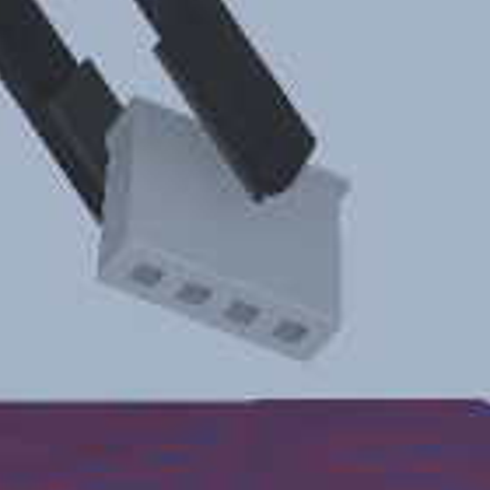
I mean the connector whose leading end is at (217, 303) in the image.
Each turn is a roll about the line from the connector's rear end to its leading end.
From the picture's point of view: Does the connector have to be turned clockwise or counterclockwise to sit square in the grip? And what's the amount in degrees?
26 deg clockwise
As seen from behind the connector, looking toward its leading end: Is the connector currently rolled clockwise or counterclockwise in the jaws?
clockwise
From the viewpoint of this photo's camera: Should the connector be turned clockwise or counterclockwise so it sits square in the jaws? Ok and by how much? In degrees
26 deg clockwise
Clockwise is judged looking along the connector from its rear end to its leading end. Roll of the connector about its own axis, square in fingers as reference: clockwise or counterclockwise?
clockwise
